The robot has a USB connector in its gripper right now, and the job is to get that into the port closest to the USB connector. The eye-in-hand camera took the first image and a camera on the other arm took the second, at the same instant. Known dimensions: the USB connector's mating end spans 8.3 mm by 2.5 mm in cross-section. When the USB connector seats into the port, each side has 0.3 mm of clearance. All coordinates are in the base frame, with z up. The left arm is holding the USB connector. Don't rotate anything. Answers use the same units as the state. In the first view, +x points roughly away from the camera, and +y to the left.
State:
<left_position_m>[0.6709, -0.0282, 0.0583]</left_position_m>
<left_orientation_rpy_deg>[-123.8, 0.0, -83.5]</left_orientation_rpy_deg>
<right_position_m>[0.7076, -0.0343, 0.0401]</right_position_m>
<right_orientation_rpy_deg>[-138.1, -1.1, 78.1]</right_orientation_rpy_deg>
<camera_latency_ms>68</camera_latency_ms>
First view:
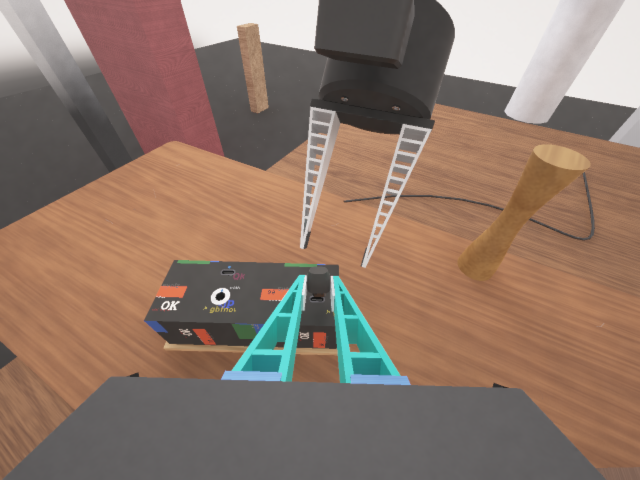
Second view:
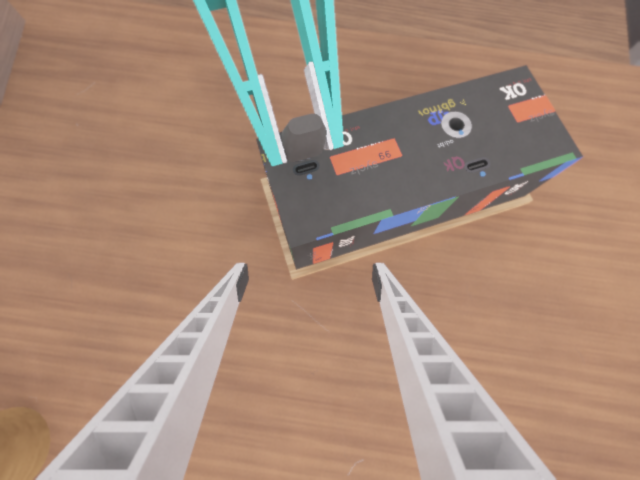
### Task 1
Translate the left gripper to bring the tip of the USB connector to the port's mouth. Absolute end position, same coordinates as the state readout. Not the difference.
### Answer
[0.6717, -0.0268, 0.0518]
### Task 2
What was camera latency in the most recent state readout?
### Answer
68 ms
